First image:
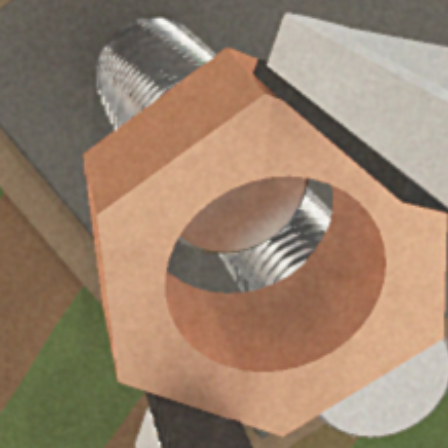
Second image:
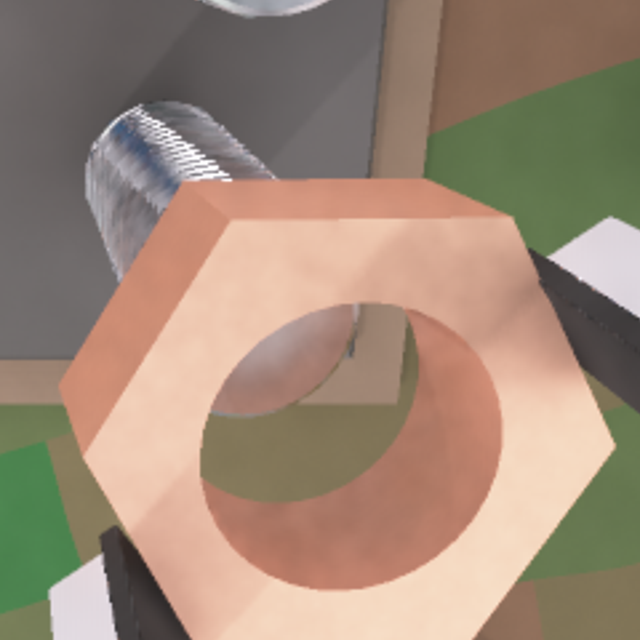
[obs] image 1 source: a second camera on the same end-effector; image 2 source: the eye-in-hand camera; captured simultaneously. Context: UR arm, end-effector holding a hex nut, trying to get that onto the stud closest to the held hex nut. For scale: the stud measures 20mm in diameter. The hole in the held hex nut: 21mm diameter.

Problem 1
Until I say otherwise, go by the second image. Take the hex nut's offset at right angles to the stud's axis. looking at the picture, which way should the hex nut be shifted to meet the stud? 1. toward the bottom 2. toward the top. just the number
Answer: 2
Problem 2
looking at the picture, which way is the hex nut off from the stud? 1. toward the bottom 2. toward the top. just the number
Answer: 1
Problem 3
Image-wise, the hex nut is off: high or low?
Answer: Low
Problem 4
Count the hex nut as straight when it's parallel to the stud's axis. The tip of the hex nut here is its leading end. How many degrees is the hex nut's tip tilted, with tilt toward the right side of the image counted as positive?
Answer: -2.9°
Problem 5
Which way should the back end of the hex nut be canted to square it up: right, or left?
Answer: It should be canted left.
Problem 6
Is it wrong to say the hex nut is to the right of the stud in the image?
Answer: No
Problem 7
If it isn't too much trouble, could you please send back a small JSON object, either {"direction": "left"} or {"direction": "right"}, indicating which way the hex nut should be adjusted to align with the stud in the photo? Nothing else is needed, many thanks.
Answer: {"direction": "left"}
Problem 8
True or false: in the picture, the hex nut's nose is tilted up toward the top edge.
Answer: False
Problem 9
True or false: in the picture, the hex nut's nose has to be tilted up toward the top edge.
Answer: True
